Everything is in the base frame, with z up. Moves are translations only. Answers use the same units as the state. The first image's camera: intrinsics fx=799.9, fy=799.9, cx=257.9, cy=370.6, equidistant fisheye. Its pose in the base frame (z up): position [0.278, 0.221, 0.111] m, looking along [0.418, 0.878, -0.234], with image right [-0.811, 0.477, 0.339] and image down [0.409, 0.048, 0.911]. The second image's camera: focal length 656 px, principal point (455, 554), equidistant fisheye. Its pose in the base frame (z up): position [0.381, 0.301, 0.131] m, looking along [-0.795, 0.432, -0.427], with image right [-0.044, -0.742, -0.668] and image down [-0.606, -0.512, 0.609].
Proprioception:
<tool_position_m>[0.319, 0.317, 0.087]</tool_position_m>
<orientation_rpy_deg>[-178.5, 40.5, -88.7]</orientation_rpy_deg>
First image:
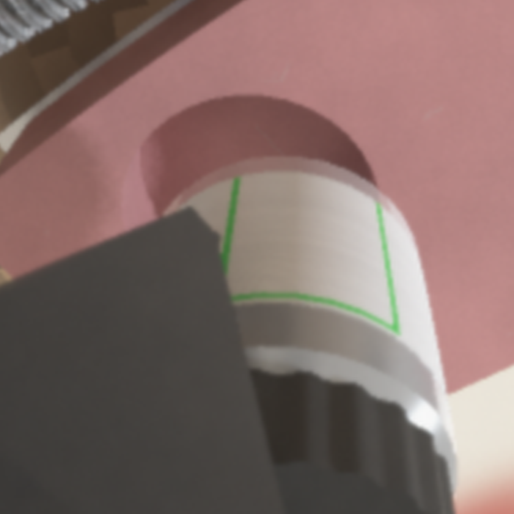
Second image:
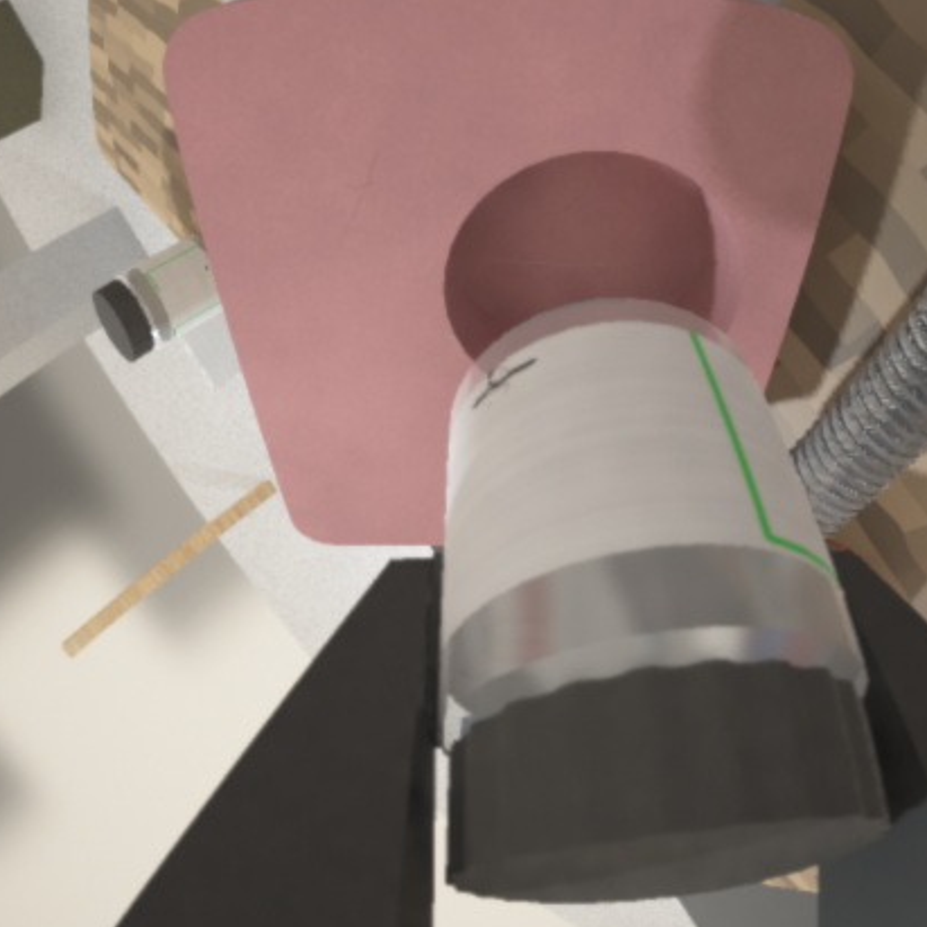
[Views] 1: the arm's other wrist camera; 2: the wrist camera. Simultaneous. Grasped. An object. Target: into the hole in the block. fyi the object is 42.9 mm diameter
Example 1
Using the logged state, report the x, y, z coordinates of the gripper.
[0.319, 0.317, 0.087]
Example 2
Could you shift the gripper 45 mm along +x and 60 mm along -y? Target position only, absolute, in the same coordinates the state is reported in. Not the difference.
[0.364, 0.257, 0.087]
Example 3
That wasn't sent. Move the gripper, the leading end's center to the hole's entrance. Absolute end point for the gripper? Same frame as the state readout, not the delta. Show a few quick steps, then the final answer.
Now at [0.319, 0.317, 0.087]
Move by [0.007, 0.014, -0.018]
x: 0.319 + 0.007 = 0.326
y: 0.317 + 0.014 = 0.331
z: 0.087 - 0.018 = 0.069
Answer: [0.326, 0.331, 0.069]
